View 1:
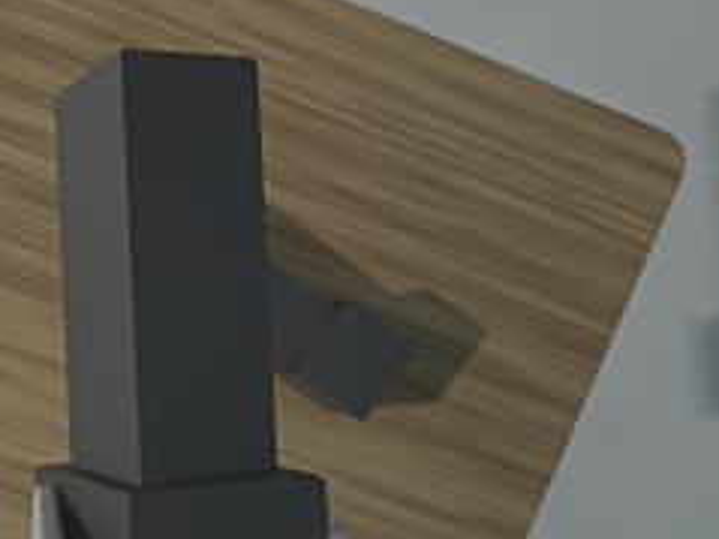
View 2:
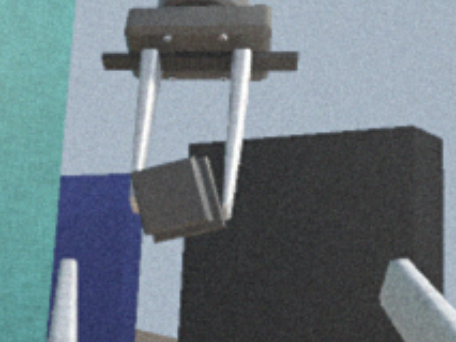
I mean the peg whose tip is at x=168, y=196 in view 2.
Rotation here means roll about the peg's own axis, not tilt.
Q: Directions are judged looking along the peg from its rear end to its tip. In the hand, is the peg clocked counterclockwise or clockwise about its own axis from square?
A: Clockwise

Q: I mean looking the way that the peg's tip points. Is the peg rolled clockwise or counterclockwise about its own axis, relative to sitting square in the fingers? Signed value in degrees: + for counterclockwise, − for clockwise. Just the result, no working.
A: -17
